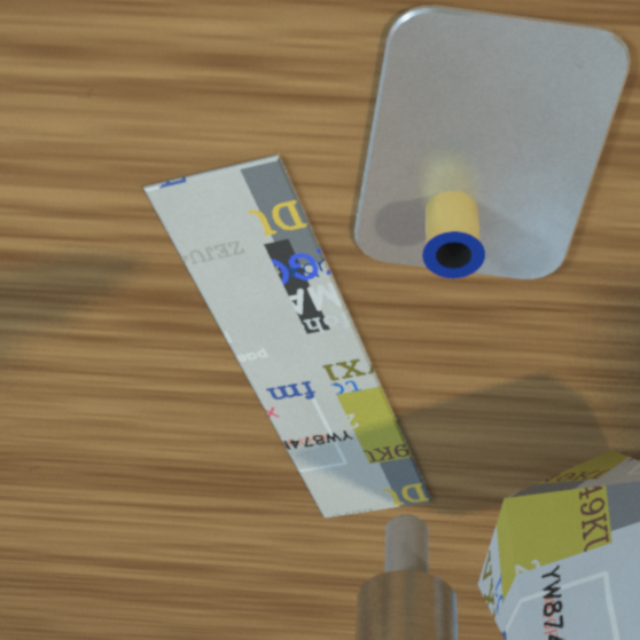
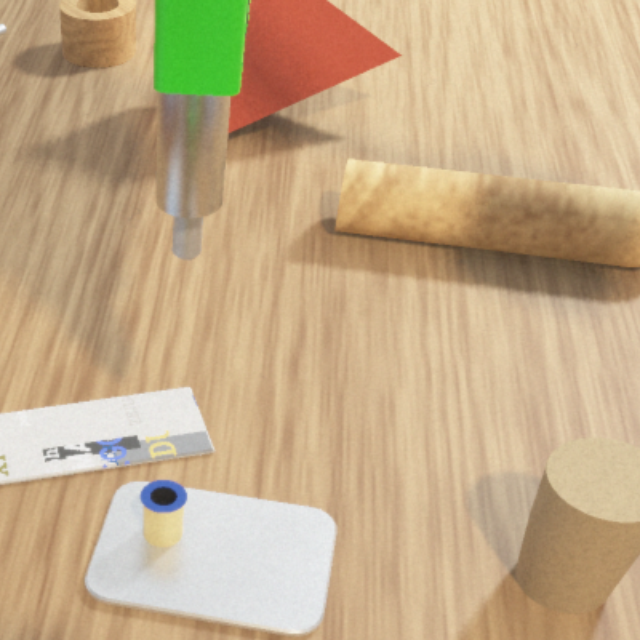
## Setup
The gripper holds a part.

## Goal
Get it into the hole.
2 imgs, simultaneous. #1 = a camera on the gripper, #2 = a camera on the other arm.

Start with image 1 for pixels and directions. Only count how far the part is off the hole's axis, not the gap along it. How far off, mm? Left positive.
7.9 mm

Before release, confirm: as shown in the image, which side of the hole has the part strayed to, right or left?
Left

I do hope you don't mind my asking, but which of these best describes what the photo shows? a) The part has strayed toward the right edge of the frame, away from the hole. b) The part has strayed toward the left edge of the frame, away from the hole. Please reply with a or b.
b

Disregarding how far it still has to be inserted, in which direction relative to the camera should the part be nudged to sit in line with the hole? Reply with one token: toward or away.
away
